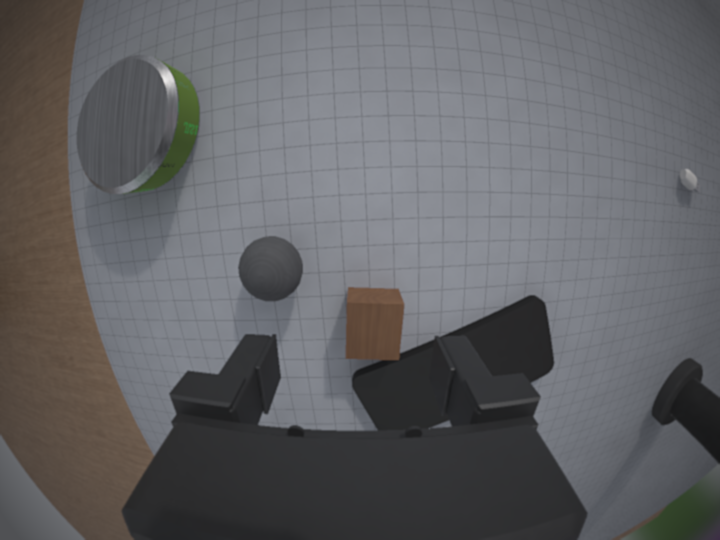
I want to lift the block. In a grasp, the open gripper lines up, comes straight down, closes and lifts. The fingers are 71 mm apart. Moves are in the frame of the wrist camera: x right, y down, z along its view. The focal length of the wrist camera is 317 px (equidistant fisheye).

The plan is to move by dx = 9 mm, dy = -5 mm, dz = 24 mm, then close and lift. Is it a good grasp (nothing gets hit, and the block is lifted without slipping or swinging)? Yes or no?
No
